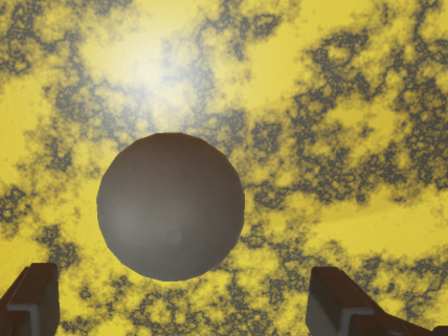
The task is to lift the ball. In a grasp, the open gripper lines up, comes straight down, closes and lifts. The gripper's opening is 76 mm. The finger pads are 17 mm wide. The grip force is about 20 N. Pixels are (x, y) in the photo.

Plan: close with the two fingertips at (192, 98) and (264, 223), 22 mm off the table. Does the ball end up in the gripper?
No
